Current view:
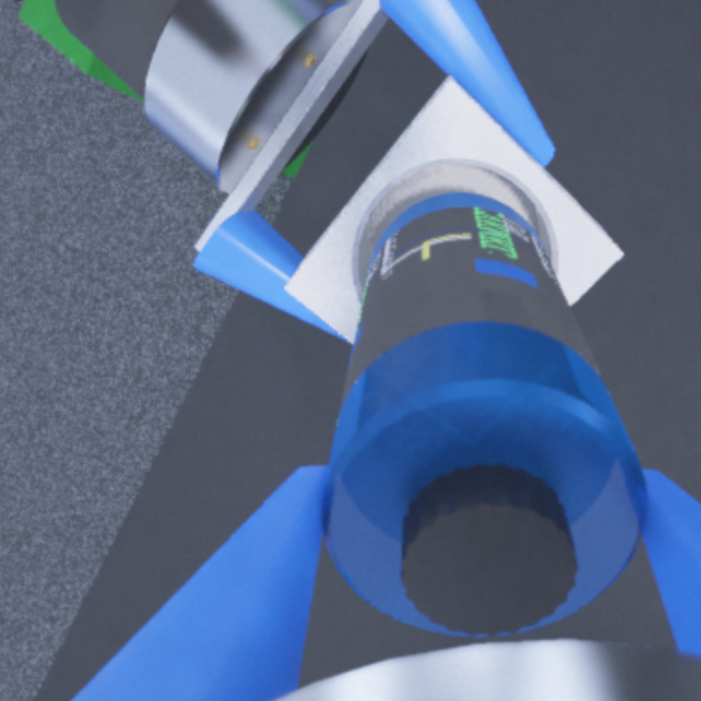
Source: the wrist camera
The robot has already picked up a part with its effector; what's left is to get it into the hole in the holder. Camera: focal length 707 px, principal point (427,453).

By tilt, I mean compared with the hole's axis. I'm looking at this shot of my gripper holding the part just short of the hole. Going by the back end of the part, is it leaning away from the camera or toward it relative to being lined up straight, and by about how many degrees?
Away from the camera, 3.6°
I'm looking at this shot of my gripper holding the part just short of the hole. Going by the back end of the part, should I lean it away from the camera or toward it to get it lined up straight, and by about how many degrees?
Toward the camera, 3.6°
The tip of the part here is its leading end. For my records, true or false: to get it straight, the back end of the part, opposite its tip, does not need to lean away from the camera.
True
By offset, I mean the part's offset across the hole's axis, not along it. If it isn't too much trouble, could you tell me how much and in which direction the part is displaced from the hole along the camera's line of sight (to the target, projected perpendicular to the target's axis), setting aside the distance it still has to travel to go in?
4.6 mm away from the camera
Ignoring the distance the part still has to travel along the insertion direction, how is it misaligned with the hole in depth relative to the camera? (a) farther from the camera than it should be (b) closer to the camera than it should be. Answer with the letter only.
a
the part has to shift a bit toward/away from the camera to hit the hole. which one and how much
toward, 4.6 mm
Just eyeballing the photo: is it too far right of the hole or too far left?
It's too far right.
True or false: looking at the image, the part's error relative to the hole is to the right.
True
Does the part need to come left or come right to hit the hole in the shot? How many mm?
Left, 1.1 mm
